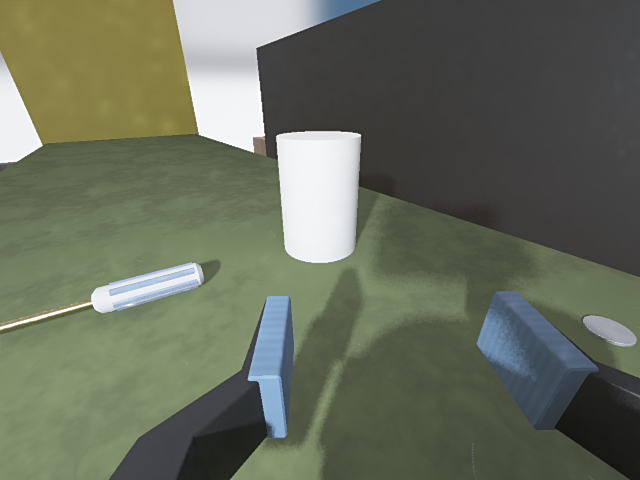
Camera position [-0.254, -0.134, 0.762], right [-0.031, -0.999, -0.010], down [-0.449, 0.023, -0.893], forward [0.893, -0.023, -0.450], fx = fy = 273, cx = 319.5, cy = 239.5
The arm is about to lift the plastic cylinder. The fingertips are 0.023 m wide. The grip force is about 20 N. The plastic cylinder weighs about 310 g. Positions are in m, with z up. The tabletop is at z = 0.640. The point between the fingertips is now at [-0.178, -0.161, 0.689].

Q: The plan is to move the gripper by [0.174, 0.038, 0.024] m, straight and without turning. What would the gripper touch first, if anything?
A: The plastic cylinder
